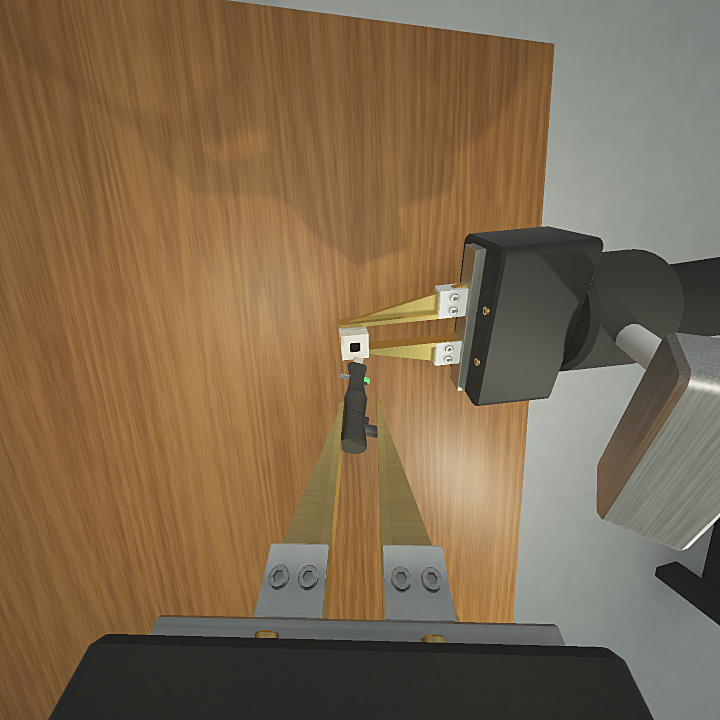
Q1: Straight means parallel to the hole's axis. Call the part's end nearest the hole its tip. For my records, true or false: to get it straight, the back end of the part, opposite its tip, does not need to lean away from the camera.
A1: True

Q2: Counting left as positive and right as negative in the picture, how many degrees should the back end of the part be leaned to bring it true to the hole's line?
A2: -10°

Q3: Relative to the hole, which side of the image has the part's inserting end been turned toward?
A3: Right

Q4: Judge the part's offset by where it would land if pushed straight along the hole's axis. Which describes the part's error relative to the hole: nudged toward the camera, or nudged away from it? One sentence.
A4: It's nudged away from the camera.

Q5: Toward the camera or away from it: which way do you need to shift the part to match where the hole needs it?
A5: Toward

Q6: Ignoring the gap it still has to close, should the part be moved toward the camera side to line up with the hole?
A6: Yes
